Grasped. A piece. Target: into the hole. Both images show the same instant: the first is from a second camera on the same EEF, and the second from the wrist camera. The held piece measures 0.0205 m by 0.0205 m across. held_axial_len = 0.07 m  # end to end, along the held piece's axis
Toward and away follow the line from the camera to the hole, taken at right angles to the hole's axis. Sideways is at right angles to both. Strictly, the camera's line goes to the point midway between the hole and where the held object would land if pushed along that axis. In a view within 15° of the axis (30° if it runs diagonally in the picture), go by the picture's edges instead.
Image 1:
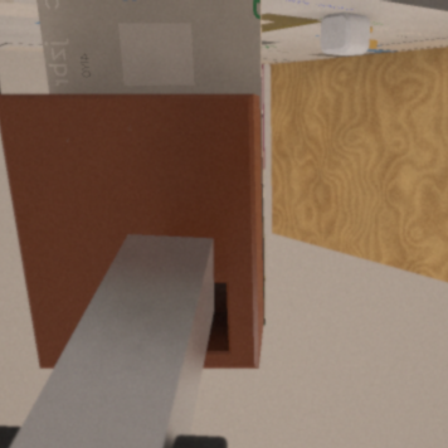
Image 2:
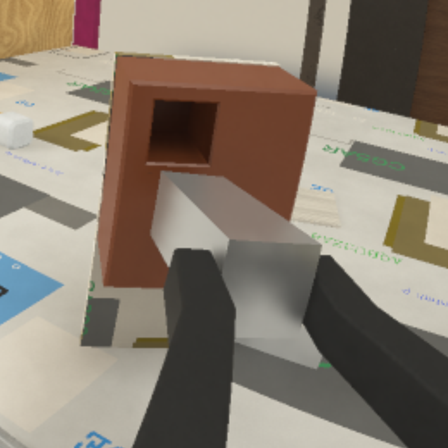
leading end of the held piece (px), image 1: (172, 273)
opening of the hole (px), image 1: (190, 318)
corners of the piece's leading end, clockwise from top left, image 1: (128, 234), (213, 238), (213, 309), (135, 305)
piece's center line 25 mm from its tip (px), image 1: (153, 329)
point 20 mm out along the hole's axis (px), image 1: (177, 346)
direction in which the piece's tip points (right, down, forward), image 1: [-0.01, -0.53, 0.85]
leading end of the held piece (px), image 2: (187, 206)
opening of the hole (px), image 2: (182, 133)
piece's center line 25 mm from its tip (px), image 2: (208, 228)
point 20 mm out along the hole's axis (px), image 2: (197, 156)
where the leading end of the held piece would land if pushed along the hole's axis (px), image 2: (177, 185)
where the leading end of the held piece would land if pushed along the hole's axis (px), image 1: (183, 257)
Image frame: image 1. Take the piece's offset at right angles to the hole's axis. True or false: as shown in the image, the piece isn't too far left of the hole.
False
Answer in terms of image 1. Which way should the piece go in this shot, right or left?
It should go right.
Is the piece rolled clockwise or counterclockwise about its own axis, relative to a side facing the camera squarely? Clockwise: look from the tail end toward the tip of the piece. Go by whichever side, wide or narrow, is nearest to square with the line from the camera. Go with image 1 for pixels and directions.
counterclockwise
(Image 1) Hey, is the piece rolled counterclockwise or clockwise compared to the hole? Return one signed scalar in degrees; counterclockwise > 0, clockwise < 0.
-3.4
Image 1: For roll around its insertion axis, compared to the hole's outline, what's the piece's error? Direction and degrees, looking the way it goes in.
Clockwise 3.4°
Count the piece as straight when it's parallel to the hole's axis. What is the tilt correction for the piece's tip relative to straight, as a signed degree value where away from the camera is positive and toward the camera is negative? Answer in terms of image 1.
+10.4°
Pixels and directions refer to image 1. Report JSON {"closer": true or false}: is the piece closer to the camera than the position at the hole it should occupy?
{"closer": true}
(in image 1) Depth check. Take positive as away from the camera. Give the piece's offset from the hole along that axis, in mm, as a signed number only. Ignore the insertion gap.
-15.4
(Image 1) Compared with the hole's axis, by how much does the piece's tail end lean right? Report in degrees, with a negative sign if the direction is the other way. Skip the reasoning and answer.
6.7
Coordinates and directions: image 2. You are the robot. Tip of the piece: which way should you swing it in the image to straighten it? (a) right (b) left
a
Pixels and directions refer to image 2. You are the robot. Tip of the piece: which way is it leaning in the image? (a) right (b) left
b
